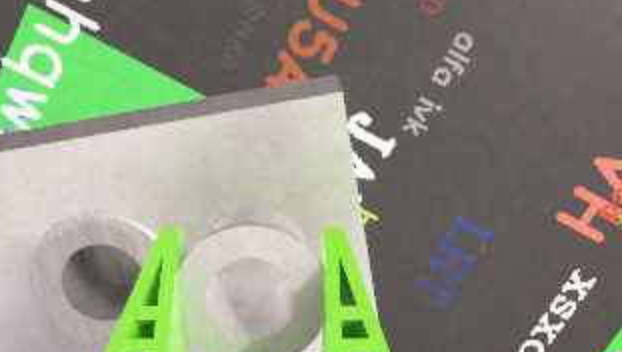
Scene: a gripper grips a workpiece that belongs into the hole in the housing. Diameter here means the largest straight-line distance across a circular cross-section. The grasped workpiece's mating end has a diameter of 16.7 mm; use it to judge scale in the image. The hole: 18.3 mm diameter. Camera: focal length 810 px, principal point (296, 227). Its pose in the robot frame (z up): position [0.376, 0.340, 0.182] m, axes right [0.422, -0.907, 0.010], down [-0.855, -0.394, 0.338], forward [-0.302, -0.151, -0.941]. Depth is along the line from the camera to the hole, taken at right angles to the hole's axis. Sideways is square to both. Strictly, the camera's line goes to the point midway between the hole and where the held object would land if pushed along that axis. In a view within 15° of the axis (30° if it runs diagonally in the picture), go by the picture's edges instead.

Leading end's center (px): (257, 254)
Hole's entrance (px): (103, 283)
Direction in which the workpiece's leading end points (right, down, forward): [0.00, -0.34, 0.94]
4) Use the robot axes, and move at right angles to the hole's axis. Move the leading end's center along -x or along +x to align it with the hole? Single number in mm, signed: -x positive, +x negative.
35
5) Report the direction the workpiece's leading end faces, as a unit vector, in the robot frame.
[0.00, -0.01, -1.00]
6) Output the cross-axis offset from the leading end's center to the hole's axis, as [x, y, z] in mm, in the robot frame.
[-34.8, 22.9, 0.0]
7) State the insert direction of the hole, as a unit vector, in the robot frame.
[0.00, 0.00, -1.00]
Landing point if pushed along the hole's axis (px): (263, 187)
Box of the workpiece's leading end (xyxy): [206, 206, 307, 300]
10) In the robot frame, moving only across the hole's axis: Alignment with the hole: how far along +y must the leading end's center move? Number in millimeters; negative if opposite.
23
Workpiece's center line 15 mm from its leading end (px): (252, 292)
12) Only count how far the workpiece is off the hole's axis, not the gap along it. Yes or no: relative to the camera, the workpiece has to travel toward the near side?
No
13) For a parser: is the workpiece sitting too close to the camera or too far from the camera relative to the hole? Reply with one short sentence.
It is too close to the camera.
